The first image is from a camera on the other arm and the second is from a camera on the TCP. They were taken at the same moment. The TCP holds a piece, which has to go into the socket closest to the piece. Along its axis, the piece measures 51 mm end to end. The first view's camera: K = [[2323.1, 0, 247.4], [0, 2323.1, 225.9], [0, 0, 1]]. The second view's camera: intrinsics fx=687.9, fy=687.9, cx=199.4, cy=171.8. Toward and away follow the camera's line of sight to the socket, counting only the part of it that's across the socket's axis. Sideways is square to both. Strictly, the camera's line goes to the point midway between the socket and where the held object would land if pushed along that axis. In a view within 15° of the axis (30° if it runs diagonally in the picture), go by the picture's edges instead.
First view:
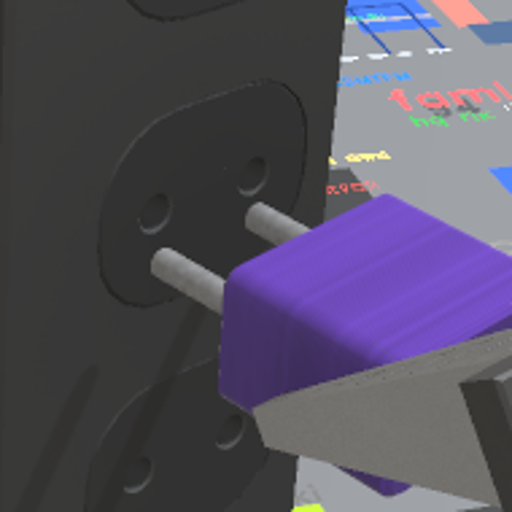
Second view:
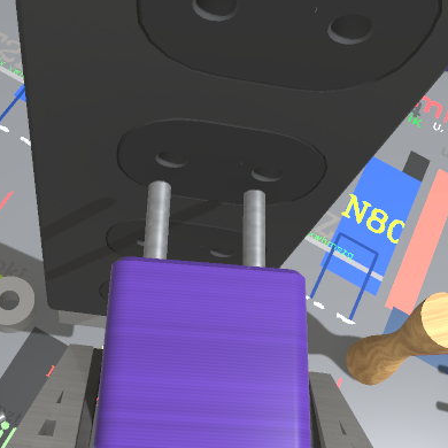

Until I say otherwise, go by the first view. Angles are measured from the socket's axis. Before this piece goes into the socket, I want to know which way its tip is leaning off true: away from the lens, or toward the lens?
Toward the lens

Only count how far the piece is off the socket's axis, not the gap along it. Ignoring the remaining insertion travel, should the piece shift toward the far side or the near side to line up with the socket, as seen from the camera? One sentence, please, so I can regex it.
It should shift toward the near side.

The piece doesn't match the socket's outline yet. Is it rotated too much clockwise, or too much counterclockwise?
It's rotated too much counterclockwise.

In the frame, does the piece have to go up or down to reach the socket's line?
It has to go up in the frame.

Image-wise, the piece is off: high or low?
Low

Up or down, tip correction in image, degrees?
Up 2°

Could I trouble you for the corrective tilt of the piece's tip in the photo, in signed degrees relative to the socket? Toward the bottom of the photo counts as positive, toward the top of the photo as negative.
-2°

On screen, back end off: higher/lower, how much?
Higher, 2°
